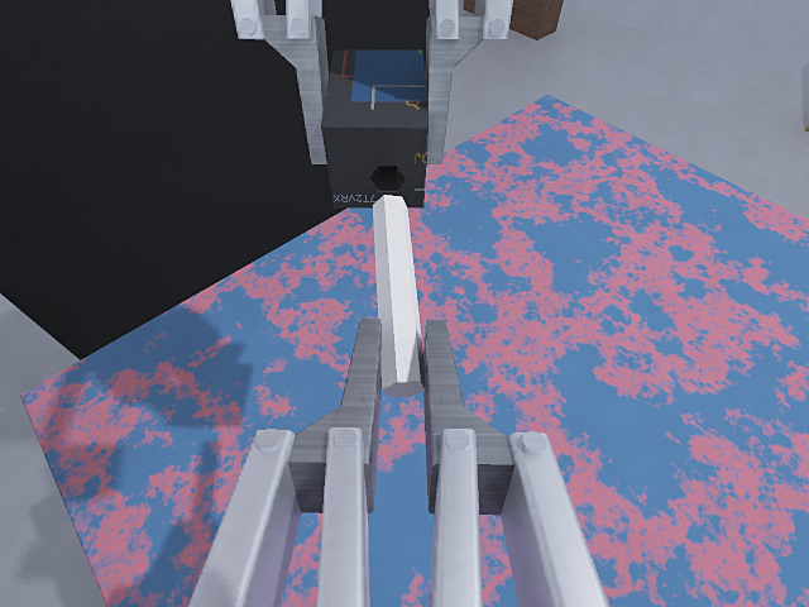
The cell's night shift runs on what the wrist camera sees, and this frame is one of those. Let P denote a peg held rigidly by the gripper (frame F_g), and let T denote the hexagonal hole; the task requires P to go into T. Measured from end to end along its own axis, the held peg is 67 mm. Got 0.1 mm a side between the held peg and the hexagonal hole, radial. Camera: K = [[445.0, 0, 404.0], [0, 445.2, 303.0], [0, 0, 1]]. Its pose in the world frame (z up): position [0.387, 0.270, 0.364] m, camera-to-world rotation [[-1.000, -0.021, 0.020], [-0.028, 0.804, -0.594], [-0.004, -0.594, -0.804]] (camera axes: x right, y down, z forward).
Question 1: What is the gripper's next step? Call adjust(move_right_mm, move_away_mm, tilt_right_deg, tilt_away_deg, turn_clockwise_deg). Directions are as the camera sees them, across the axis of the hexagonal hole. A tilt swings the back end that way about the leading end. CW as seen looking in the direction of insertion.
adjust(-1.0, -3.1, -4, -4, -11)
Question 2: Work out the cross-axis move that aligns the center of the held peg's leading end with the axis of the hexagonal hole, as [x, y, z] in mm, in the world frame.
[0.9, 0.1, 3.2]
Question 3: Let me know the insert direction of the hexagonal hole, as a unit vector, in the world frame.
[0.04, -1.00, 0.01]
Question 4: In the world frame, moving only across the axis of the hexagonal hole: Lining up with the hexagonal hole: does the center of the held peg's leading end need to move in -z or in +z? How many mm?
+z, 3.2 mm
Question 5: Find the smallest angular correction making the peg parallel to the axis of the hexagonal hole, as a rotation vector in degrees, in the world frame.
[4, 0, -4]
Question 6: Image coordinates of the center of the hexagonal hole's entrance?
[387, 179]
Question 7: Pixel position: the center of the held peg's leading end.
[390, 206]
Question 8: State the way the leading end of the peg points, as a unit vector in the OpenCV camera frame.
[-0.08, -0.85, 0.53]
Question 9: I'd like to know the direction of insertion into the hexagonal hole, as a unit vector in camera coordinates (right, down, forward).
[-0.01, -0.81, 0.59]
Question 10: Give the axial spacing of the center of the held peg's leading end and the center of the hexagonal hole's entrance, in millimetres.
10.6 mm
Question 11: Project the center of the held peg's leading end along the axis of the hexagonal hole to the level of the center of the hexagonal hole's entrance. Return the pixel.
[390, 186]
